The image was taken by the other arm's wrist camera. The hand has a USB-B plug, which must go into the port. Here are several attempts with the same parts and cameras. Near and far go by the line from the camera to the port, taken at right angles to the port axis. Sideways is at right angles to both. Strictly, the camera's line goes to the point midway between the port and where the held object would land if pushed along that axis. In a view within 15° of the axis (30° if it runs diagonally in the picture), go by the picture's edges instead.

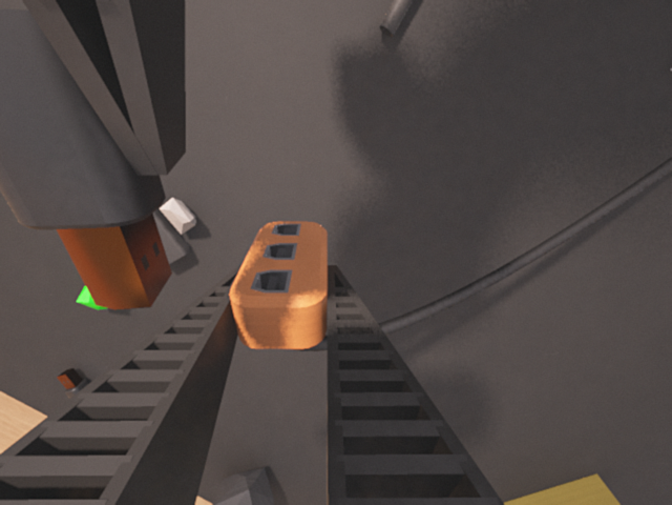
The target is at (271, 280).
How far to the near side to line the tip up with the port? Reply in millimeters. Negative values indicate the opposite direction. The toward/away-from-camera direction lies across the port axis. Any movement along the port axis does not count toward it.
-19.6
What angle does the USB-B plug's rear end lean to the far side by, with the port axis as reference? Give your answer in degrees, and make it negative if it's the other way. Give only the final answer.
0
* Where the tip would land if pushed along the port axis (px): (170, 372)

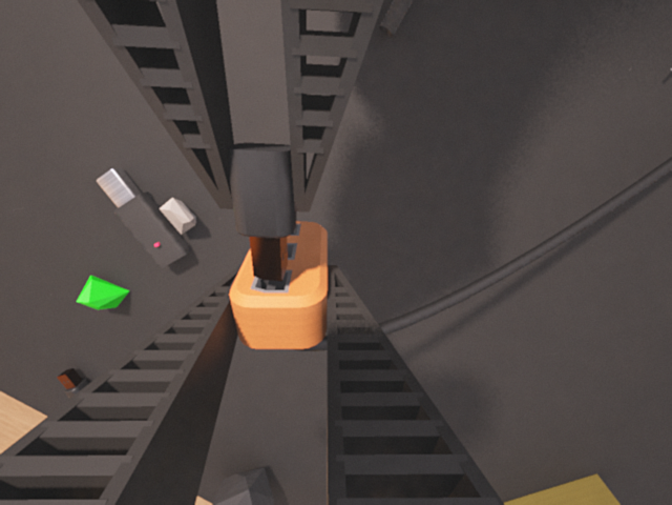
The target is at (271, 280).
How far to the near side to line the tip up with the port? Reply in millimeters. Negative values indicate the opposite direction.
0.0
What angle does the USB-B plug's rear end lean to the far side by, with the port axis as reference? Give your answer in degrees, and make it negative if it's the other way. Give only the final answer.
1
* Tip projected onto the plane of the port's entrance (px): (271, 280)

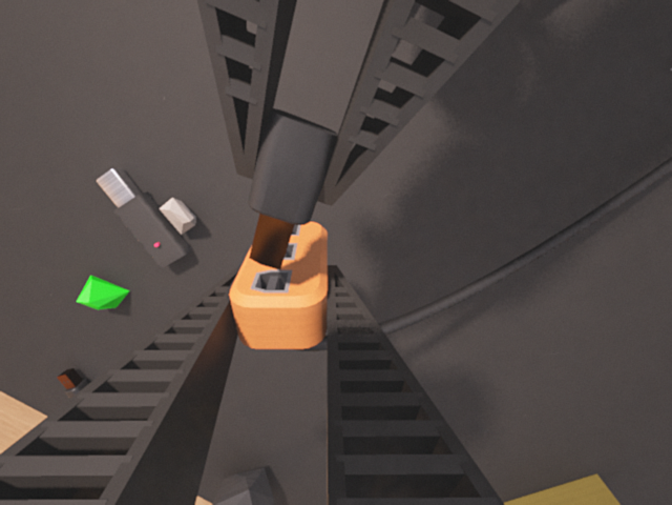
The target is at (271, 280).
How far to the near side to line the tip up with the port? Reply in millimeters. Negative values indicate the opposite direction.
-3.6
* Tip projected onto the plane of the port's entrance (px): (271, 289)

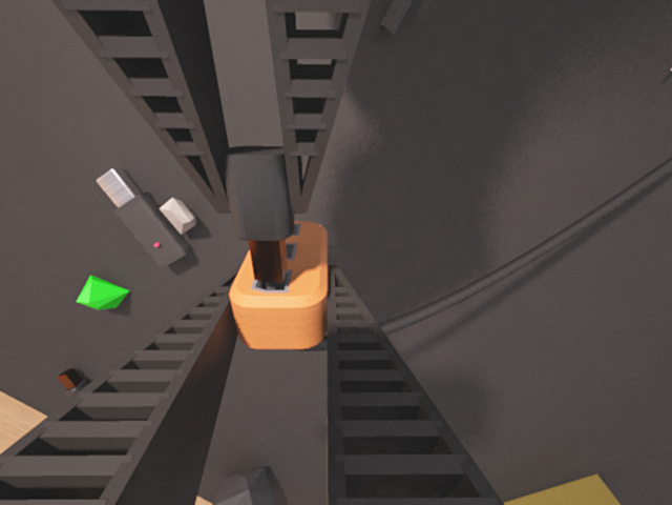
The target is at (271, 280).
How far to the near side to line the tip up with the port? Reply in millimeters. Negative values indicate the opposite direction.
0.0
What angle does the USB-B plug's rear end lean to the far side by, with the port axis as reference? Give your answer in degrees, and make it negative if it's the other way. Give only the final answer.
0
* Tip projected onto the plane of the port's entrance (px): (271, 280)

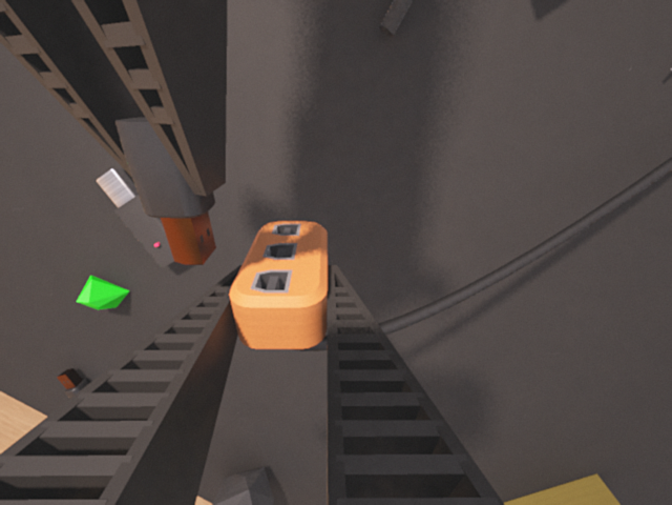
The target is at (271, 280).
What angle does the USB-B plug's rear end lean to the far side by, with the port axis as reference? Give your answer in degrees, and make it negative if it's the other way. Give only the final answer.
0
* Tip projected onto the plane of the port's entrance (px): (202, 281)

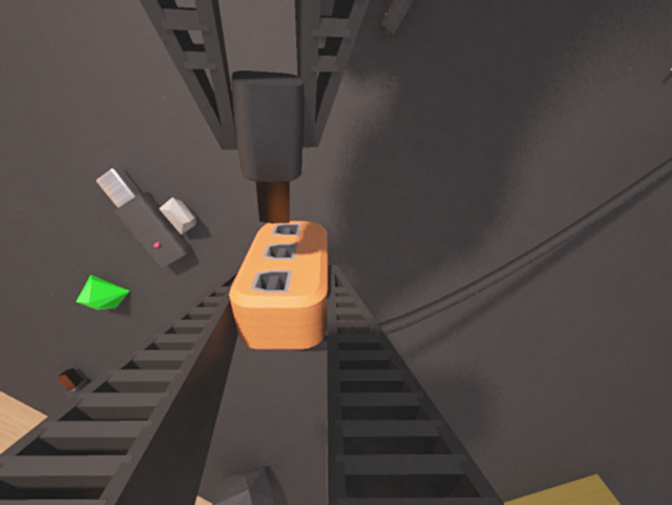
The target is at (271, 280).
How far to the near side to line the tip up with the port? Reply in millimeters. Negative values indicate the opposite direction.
7.0
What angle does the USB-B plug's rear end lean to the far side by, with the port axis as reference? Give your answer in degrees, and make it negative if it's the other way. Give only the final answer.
-13
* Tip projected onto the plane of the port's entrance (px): (278, 265)

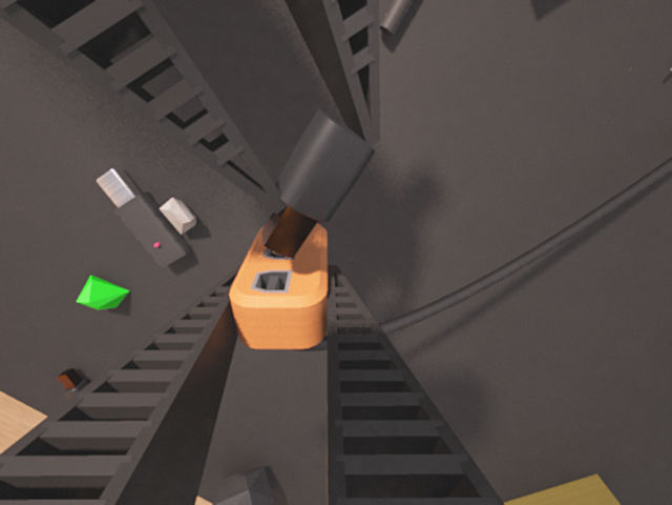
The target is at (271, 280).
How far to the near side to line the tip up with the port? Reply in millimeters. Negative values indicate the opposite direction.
-0.6
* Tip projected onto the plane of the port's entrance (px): (279, 281)

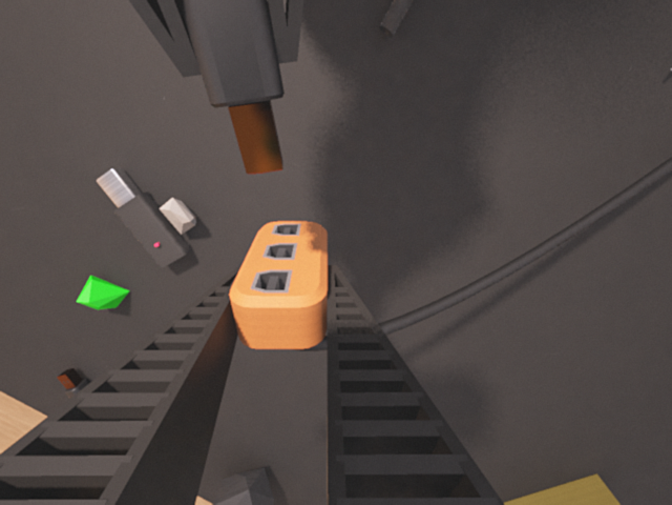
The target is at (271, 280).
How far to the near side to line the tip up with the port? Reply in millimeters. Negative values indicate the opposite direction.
-0.4
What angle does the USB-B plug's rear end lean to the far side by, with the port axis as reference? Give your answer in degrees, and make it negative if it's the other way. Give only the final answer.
0
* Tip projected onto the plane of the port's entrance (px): (277, 280)
